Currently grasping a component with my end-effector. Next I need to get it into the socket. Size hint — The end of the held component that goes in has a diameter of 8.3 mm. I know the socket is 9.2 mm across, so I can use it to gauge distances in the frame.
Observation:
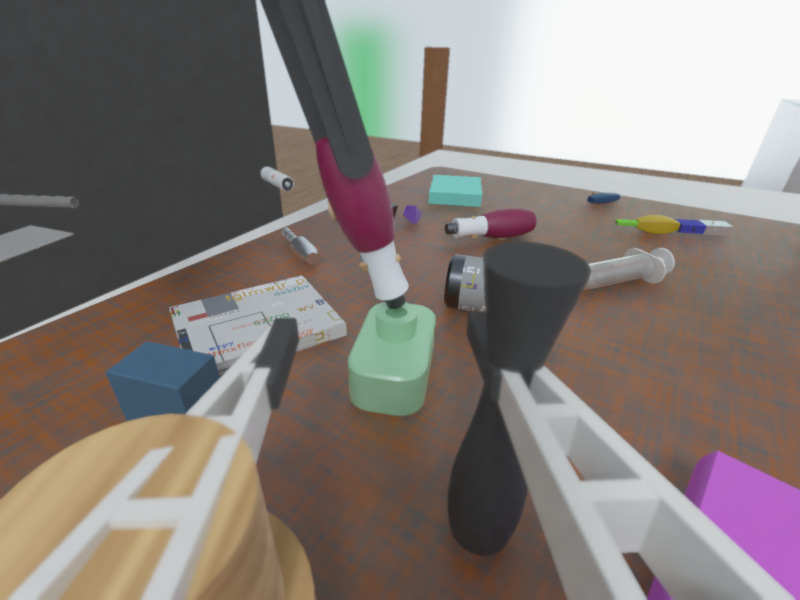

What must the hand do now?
Swing the component's upper end 18 deg right, pivoting on its tip. Shift the component 3.7 mm to the near side. Then slide it straight in.
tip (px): (396, 303)
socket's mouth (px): (396, 311)
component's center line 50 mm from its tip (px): (357, 192)
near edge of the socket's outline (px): (396, 317)
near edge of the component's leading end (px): (396, 308)
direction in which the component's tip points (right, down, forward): [0.29, 0.80, 0.52]
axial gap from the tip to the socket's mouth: 1.9 mm
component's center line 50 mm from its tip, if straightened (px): (399, 185)
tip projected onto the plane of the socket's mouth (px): (396, 307)
